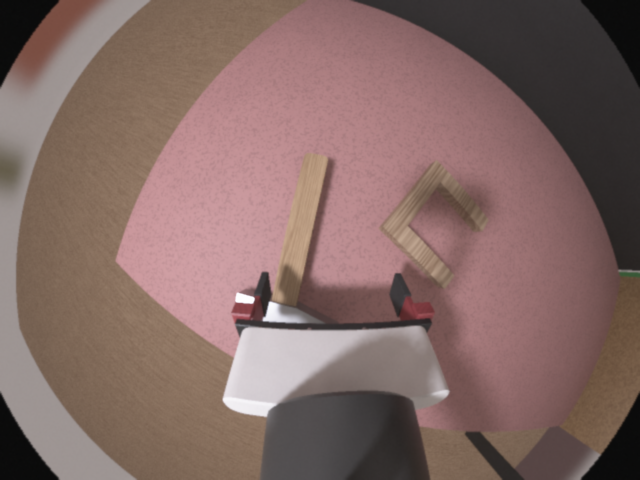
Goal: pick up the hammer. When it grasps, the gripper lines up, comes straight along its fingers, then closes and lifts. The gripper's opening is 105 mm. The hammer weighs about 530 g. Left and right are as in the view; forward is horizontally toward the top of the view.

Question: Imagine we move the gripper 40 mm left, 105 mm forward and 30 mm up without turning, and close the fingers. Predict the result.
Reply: The fingers miss it, and close on air.

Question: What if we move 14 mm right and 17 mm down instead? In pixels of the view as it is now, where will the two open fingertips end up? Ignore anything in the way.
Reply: [289, 280] and [399, 280]

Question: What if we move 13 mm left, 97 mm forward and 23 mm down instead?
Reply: [264, 180] and [369, 182]

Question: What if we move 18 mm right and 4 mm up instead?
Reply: [291, 284] and [412, 283]

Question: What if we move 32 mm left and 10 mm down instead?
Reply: [239, 280] and [353, 283]

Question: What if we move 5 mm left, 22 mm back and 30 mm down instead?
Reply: [272, 299] and [376, 300]

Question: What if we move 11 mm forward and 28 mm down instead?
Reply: [276, 267] and [382, 268]

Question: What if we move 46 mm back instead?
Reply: [272, 333] and [388, 332]
